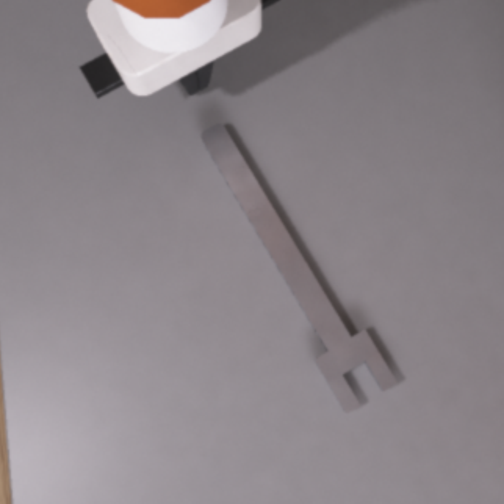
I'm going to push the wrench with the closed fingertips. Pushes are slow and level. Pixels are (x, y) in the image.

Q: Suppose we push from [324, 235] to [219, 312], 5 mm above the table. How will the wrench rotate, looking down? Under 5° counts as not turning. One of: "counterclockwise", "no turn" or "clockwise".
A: counterclockwise
